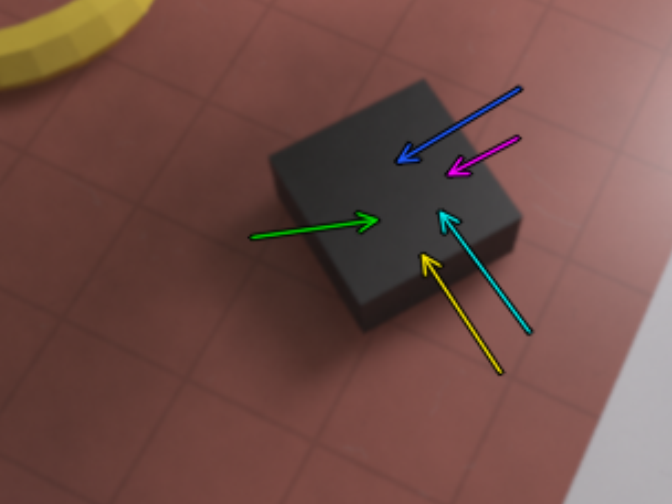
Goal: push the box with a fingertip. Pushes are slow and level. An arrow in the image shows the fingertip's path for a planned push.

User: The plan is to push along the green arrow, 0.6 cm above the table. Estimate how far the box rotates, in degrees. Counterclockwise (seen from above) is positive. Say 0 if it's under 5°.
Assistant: 0
